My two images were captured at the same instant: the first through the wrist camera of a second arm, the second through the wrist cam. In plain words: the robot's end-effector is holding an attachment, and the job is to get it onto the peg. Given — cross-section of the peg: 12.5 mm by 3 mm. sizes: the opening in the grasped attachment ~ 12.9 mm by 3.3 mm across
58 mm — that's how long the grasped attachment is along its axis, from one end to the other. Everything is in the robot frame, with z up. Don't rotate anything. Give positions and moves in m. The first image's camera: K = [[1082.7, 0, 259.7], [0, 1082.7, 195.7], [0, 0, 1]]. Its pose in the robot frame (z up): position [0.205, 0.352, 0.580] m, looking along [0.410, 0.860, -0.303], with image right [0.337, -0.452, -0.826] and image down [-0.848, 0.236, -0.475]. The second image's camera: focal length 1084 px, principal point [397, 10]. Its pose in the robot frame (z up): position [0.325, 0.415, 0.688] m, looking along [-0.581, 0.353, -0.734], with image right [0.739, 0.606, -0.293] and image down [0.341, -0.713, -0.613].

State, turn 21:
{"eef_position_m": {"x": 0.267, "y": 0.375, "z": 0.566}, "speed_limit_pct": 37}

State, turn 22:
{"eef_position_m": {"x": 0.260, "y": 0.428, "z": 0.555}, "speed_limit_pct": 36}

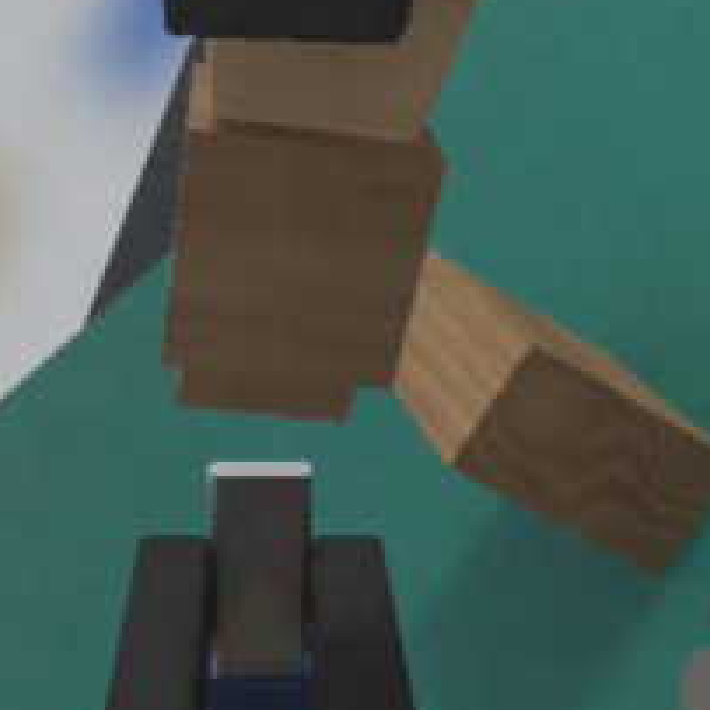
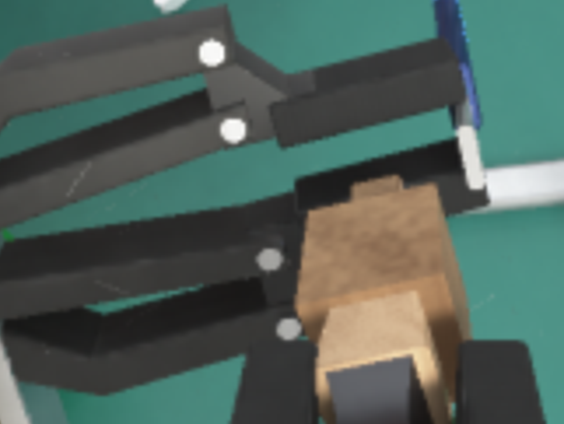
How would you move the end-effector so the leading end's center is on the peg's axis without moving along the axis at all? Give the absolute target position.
{"x": 0.270, "y": 0.439, "z": 0.553}
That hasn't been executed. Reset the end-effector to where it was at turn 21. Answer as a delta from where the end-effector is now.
{"x": 0.007, "y": -0.053, "z": 0.011}
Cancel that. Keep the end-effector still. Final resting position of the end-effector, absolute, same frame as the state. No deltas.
{"x": 0.260, "y": 0.428, "z": 0.555}
